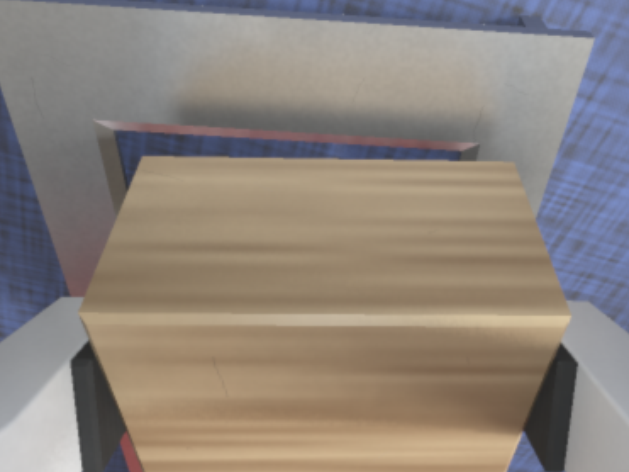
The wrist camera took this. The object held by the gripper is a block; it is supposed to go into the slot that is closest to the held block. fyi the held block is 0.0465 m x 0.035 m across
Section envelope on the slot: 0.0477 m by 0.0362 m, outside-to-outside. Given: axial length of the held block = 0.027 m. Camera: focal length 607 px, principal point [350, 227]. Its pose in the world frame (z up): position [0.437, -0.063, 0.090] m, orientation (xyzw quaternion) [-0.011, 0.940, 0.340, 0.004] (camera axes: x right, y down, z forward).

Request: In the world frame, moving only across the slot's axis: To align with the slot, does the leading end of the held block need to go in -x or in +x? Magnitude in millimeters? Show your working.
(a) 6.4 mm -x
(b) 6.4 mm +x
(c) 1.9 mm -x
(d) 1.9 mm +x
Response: Move right ≈ -6.1 mm, along [-0.99, 0.10, 0.00]
Move away from the camera ≈ 3.4 mm, along [0.10, 0.99, 0.00]
x: -6.1 × -0.99 + 3.4 × 0.1 = 6.4 mm
Answer: b

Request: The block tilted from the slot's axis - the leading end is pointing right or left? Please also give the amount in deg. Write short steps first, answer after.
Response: Leading end at [329, 255]
20 mm back along its center line: [327, 371]
If it were straight, that would be at [322, 367]
The difference has a component of 6.2 px right
At about 8.31 px/mm, that's 6.2 / 8.31 = 0.7 mm
Its back end leans asin(0.7 / 20) = 2° that way, so its leading end points left
Answer: left, 2°

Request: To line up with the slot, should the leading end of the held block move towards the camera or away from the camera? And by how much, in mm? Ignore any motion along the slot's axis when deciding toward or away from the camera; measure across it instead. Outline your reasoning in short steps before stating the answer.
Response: Leading end at [329, 255], slot at [288, 244]
Gap along the axis ≈ 5.1 mm
Pushed straight in, it lands at [330, 232]
Its miss has a component of 16.6 px towards the camera
Scale that way ≈ 4.93 px/mm
Offset = 16.6 / 4.93 = 3.4 mm
Answer: away, 3.4 mm

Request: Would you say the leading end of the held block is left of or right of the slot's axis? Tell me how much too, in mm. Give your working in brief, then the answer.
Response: Leading end at [329, 255], slot at [288, 244]
Gap along the axis ≈ 5.1 mm
Pushed straight in, it lands at [330, 232]
Its miss has a component of 40.2 px right
Scale that way ≈ 6.54 px/mm
Offset = 40.2 / 6.54 = 6.1 mm
Answer: right, 6.1 mm

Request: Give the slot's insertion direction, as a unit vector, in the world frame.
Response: [0.00, 0.00, -1.00]

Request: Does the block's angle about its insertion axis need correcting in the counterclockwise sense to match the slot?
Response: No.

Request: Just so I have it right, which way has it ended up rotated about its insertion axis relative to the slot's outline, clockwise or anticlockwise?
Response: Anticlockwise

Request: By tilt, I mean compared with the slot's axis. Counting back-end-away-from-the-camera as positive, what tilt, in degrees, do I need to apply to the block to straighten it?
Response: -2 degrees

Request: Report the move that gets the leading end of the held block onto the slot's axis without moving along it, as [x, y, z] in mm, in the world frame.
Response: [6.5, 2.7, 0.0]
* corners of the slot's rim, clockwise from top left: [110, 133], [462, 155], [425, 329], [150, 315]
